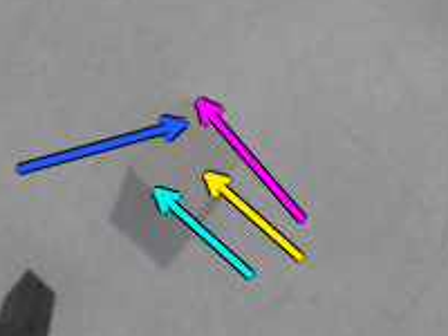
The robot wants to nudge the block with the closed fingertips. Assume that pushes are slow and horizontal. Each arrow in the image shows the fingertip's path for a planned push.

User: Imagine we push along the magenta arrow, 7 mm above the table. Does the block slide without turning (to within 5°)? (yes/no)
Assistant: no
